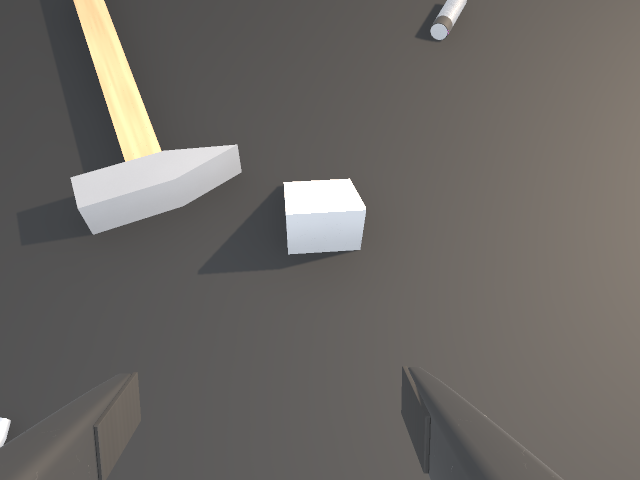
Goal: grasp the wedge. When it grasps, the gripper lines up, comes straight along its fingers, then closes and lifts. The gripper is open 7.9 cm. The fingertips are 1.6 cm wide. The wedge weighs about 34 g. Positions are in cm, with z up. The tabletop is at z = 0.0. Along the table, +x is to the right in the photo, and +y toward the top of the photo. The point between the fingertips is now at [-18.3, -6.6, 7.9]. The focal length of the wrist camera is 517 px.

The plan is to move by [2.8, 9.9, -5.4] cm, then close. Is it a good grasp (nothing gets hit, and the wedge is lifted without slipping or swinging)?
No

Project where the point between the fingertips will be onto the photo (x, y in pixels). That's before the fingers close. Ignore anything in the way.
[344, 232]

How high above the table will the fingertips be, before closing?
2.5 cm
